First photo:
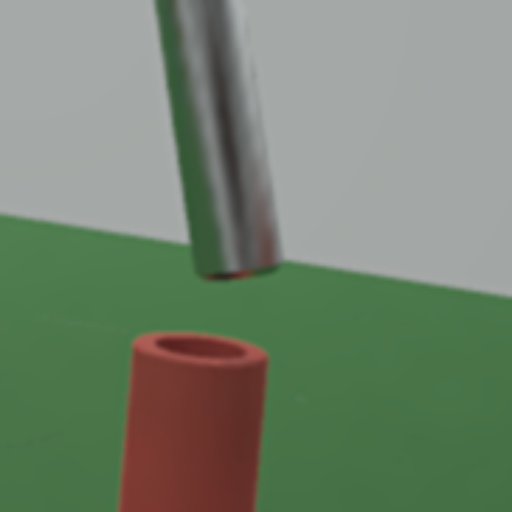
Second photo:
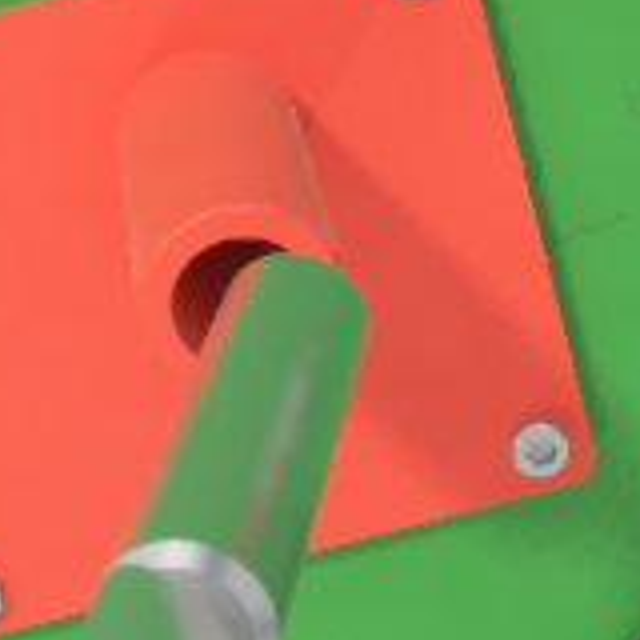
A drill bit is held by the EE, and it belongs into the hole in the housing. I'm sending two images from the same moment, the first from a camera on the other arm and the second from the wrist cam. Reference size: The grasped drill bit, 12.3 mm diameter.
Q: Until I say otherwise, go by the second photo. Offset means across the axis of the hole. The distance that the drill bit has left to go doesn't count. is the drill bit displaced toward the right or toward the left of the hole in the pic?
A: toward the right

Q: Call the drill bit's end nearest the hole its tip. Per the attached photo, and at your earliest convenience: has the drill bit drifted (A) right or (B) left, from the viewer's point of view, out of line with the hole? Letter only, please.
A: A

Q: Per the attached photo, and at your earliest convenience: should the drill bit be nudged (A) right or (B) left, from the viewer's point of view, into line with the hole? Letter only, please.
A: B

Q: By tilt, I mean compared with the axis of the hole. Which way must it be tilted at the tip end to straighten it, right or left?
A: left

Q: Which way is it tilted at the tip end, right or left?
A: right

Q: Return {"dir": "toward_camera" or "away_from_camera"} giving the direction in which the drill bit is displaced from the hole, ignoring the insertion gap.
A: {"dir": "toward_camera"}

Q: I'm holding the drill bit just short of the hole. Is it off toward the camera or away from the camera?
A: It's off toward the camera.
